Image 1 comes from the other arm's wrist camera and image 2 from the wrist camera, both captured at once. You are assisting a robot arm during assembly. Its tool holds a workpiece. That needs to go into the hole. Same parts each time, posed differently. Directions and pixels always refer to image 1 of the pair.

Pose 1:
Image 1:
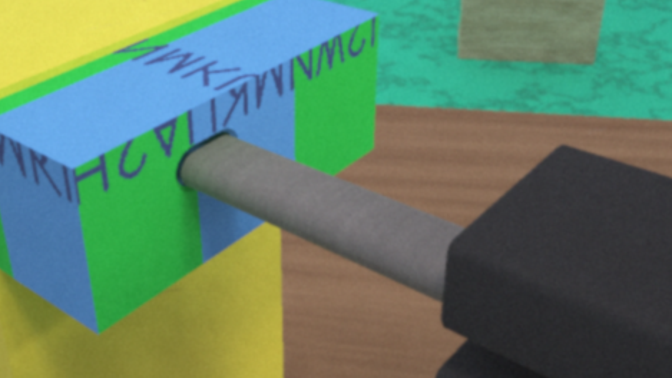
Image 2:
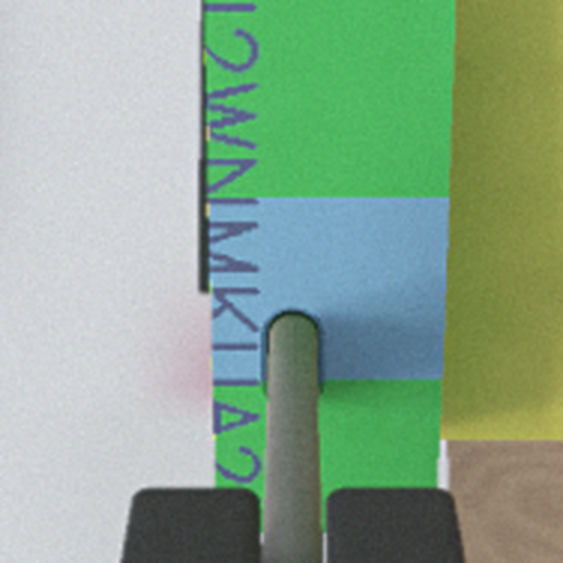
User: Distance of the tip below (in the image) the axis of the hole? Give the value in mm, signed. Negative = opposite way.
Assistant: 0.0
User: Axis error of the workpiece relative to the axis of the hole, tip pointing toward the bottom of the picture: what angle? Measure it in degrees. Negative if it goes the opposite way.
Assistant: 0
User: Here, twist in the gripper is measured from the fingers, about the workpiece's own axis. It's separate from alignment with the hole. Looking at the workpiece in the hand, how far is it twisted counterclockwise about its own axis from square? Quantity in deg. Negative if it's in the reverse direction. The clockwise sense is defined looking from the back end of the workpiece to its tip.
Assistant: 0
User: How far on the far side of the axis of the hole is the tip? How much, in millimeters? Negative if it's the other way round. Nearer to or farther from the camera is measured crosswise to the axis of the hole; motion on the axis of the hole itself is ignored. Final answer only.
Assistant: 0.0
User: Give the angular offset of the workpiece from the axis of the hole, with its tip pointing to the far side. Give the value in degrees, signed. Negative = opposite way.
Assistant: 0
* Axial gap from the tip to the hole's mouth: 0.1 mm

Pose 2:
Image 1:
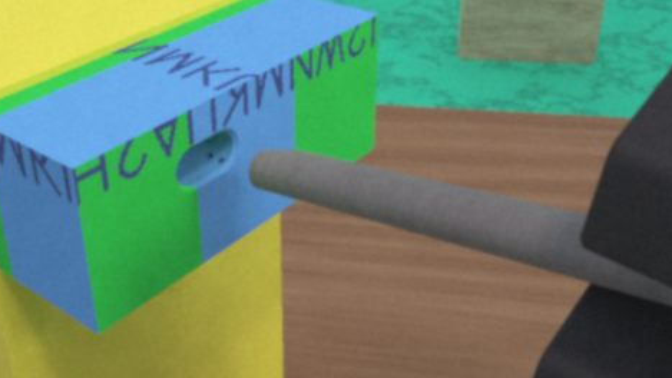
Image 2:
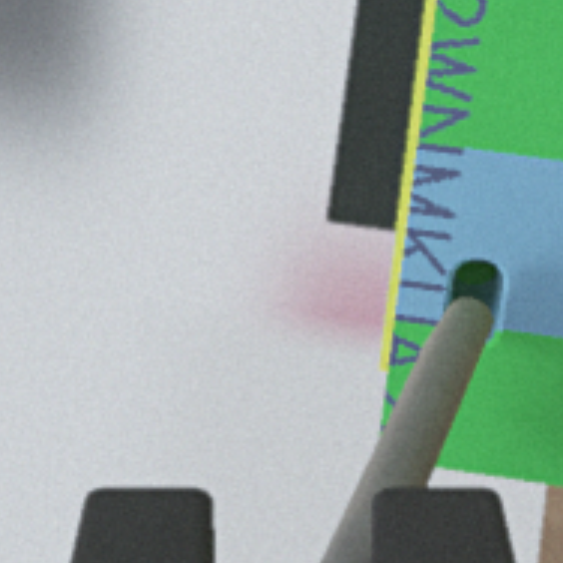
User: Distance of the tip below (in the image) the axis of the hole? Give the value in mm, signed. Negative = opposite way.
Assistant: -2.4
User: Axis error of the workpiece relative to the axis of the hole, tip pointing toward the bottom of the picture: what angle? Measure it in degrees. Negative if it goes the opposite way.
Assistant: 6
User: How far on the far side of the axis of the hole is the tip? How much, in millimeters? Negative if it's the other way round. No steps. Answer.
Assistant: 0.1
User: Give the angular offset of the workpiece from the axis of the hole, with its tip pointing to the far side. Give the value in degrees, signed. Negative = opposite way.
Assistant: 10
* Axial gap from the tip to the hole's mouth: 10.6 mm

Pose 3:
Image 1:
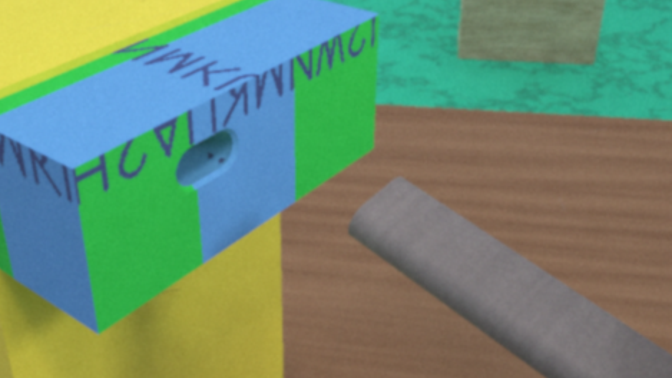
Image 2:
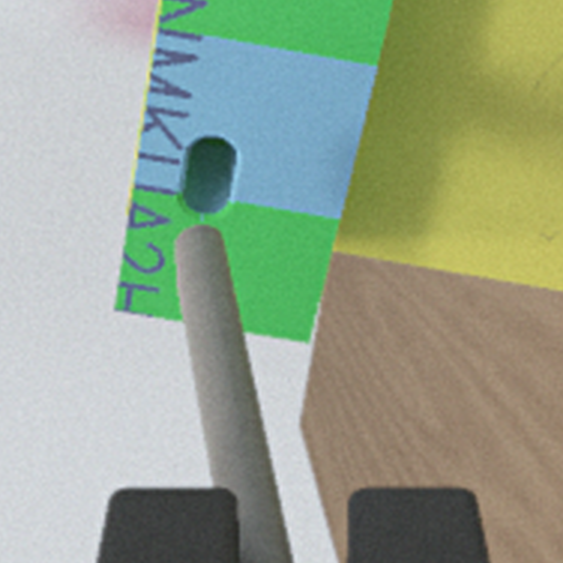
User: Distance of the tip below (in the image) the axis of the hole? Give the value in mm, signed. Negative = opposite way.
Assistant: -2.7
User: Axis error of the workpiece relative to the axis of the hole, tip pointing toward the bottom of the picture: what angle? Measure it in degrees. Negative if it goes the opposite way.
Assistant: -12
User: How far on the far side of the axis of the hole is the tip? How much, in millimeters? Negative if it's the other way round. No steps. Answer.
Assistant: 4.0
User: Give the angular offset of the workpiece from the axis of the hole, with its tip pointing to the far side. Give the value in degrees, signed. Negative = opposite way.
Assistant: -6
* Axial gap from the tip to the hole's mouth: 22.9 mm

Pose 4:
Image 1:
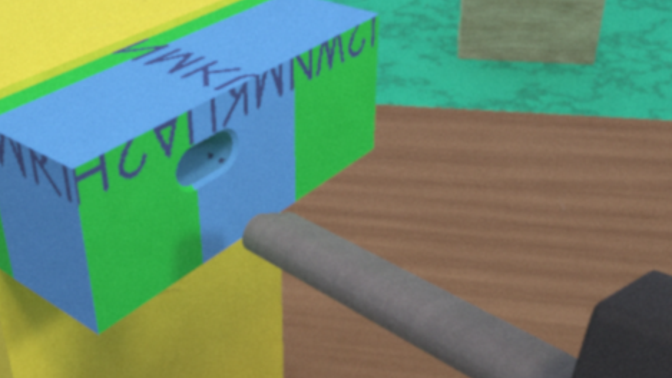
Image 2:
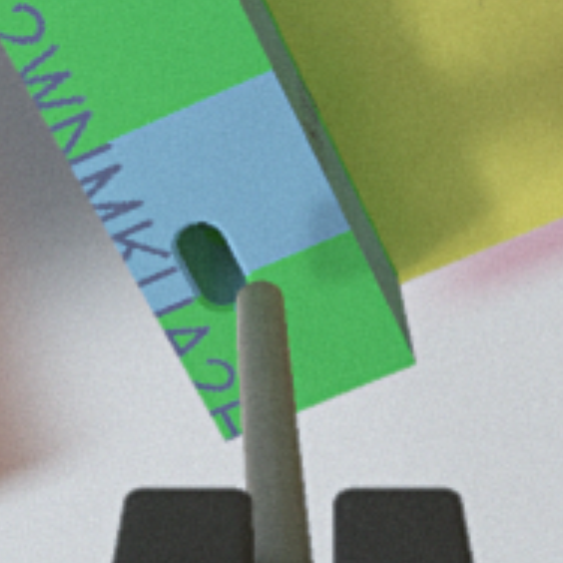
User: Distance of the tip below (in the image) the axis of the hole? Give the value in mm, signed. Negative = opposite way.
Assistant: 5.0
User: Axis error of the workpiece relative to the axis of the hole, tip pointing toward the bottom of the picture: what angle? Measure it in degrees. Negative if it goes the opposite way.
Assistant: -3
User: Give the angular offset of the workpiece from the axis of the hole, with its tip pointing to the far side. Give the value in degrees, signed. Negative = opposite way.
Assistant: 3
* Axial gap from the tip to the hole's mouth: 12.5 mm

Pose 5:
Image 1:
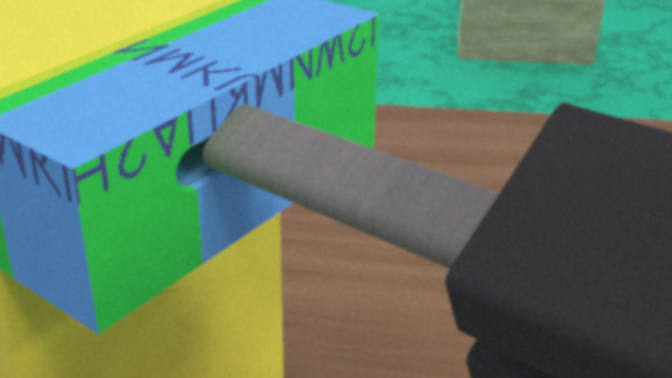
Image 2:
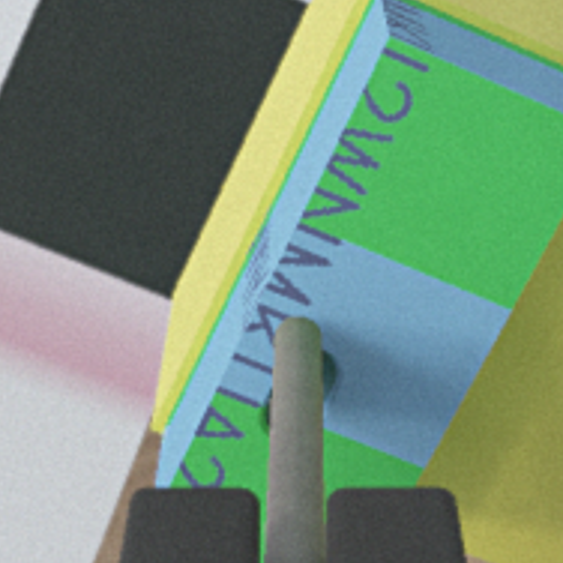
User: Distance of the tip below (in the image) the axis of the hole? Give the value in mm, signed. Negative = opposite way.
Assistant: -4.0
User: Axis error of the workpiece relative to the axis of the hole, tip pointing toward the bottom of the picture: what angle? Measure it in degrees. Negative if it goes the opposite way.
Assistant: 0
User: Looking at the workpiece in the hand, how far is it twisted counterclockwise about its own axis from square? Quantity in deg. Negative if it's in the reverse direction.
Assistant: 0
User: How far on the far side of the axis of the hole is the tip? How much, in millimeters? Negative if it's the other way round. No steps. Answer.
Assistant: 1.8
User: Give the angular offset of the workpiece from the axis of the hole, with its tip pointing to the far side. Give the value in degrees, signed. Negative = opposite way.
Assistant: 1
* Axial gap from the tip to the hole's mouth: 0.2 mm

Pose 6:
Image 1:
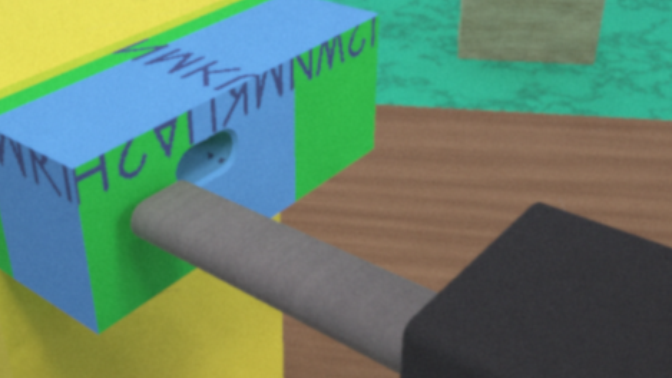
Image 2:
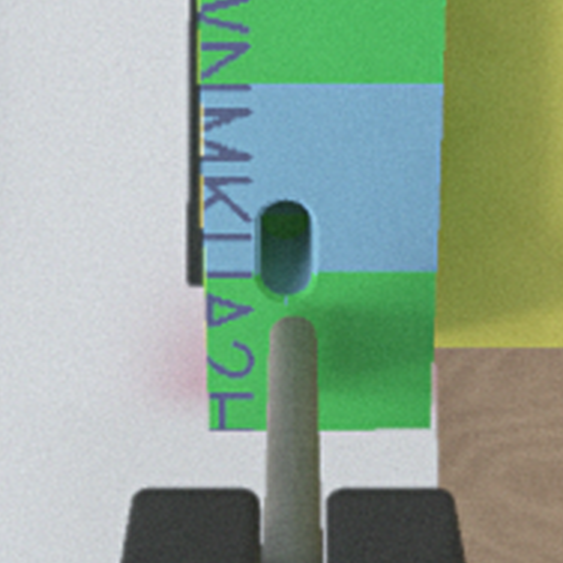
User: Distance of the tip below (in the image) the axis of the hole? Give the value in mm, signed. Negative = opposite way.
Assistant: 7.9
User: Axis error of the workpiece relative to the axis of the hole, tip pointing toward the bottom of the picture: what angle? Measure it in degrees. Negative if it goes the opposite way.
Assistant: 0
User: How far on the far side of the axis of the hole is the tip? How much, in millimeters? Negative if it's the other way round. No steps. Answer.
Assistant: -7.8
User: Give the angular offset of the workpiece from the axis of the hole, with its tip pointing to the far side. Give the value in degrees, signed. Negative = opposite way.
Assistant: 0
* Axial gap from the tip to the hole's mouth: 2.8 mm
